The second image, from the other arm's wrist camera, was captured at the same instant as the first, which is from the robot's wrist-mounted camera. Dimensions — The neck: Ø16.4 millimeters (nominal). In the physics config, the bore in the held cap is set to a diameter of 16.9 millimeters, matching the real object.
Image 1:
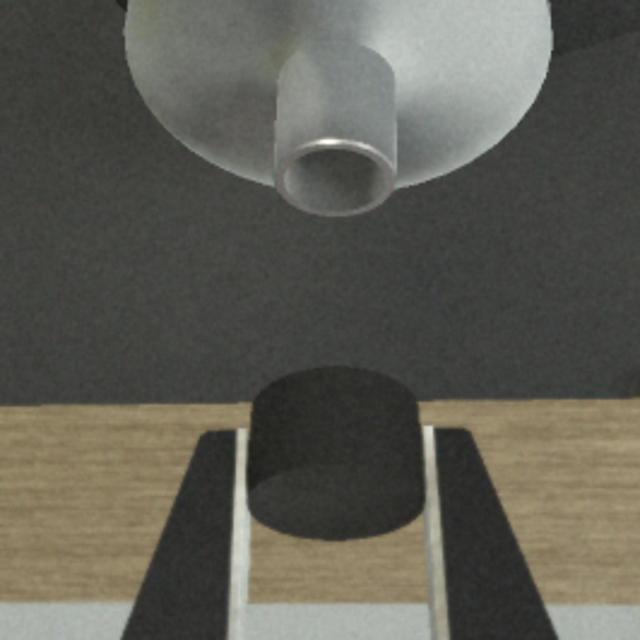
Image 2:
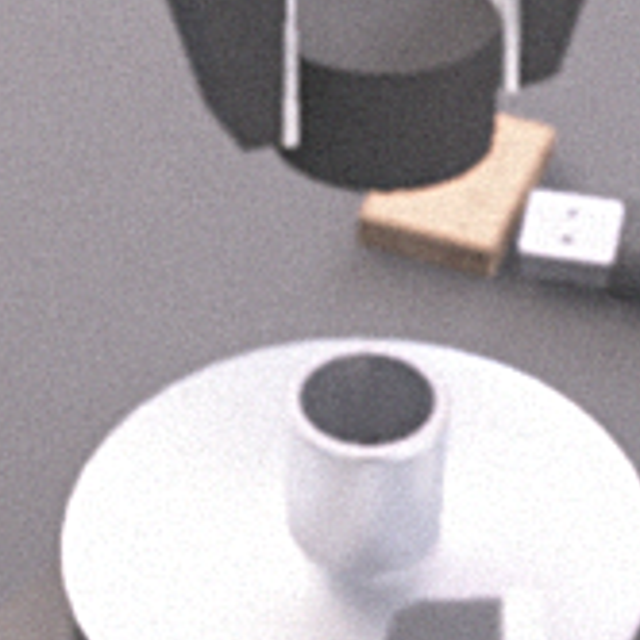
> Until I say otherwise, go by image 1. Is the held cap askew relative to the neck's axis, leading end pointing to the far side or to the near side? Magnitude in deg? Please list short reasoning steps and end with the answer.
If it were straight, the held cap would be seen about 67° from end-on
It's seen about 59° from end-on
Its tail end leans 67 - 59 = 8° to the near side, so its leading end points to the far side
=> far side, 8 degrees
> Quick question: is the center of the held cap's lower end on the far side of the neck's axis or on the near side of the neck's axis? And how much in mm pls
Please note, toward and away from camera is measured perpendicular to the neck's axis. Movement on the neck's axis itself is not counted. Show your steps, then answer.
Image 1: leading end at [335, 411], neck at [335, 181]
Image 2: leading end at [383, 135], neck at [367, 398]
Let g be the gap along the axis, d the offset away from image 1's camera, and s the offset to the right in image 1
s ≈ 0.5 mm
In image 1 it looks 26.5 mm out along the axis: 0.8 g + 0.6 d = 26.5
In image 2 it looks 23.3 mm out along the axis: 0.72 g - 0.63 d + 0.3 s = 23.3
Solving: g = 32.7 mm, d = 0.6 mm
=> far side, 0.6 mm
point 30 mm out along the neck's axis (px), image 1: [330, 388]
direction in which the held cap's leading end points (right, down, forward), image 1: [-0.01, -0.84, 0.54]
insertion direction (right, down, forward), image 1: [0.02, -0.91, 0.42]
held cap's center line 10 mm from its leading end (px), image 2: [383, 36]
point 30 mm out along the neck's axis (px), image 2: [374, 157]
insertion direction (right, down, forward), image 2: [-0.10, 0.70, 0.71]
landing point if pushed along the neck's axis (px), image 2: [375, 401]
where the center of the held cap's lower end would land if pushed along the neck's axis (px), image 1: [338, 184]
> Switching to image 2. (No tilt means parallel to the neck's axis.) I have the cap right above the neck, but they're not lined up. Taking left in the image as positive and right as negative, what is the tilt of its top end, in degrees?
2°
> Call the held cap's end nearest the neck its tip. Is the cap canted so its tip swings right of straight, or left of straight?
Right
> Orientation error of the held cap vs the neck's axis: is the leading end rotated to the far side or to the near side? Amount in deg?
near side, 7 degrees
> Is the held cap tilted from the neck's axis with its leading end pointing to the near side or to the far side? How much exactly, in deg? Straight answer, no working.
near side, 7 degrees
